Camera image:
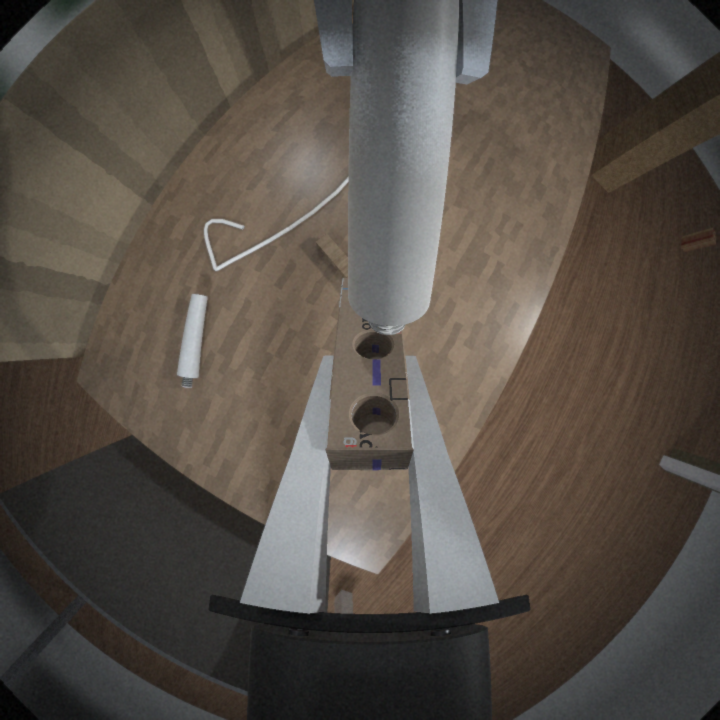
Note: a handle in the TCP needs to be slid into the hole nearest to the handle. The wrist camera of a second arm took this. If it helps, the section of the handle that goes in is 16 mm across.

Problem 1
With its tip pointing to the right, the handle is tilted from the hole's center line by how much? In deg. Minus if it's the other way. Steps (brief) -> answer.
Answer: Tip at (387, 321)
50 mm back along its center line: (395, 212)
If it were straight, that would be at (392, 206)
The difference has a component of 2.1 px to the right
At about 3.23 px/mm, that's 2.1 / 3.23 = 0.7 mm
Its rear end leans asin(0.7 / 50) = 1° that way, so its tip points to the left
Final answer: -1

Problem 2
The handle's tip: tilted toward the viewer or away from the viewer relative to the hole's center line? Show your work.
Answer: If it were straight, the handle would be seen about 48° from end-on
It's seen about 42° from end-on
Its rear end leans 48 - 42 = 6° toward the viewer, so its tip points away from the viewer
Final answer: away

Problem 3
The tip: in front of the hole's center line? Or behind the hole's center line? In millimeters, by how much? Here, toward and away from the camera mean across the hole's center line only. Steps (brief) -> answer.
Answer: Tip at (387, 321), hole at (373, 343)
Gap along the axis ≈ 11.4 mm
Pushed straight in, it lands at (386, 340)
Its miss has a component of 3.3 px away from the viewer
Scale that way ≈ 1.62 px/mm
Offset = 3.3 / 1.62 = 2.0 mm
Final answer: behind, 2.0 mm
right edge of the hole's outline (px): (392, 344)
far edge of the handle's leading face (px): (387, 309)
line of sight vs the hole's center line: 44°
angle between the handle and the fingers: 17°
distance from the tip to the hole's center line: 6.0 mm
